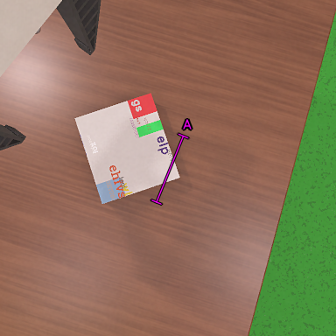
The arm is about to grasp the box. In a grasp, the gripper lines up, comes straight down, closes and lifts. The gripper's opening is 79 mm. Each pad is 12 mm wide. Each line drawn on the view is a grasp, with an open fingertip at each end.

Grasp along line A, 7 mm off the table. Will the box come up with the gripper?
No.
